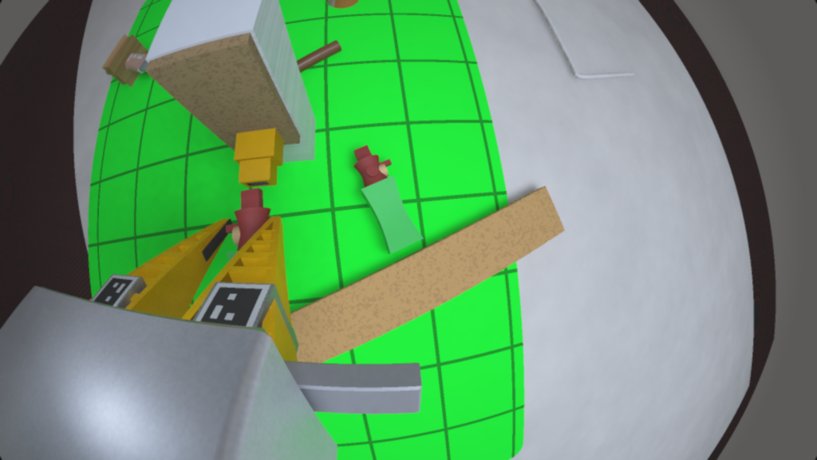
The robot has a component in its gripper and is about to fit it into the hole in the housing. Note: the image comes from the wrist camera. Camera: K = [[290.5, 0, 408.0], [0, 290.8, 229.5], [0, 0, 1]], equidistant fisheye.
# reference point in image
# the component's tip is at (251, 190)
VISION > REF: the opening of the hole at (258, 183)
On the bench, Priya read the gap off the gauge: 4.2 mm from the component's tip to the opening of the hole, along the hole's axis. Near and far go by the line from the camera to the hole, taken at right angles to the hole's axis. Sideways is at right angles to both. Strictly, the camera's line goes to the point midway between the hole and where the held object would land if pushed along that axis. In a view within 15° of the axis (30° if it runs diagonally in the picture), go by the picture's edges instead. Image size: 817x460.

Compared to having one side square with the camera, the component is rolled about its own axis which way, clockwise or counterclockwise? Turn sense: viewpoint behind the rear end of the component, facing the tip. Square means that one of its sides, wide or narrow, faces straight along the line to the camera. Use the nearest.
Counterclockwise
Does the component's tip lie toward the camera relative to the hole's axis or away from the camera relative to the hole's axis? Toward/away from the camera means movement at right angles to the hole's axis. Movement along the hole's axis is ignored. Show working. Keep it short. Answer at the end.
Tip at (251, 190), hole at (258, 183)
Gap along the axis ≈ 4.2 mm
Pushed straight in, it lands at (252, 180)
Its miss has a component of 3.6 px toward the camera
Scale that way ≈ 0.61 px/mm
Offset = 3.6 / 0.61 = 5.9 mm
Answer: Toward
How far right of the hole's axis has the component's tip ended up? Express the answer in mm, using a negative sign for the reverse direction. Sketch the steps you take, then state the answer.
Tip at (251, 190), hole at (258, 183)
Gap along the axis ≈ 4.2 mm
Pushed straight in, it lands at (252, 180)
Its miss has a component of 6.1 px left
Scale that way ≈ 2.28 px/mm
Offset = 6.1 / 2.28 = 2.7 mm
Answer: -2.7
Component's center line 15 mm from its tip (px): (253, 226)
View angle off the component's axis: 76°
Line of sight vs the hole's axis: 75°
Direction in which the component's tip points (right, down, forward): [-0.13, -0.99, 0.06]
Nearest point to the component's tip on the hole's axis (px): (257, 193)
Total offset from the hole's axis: 6.5 mm
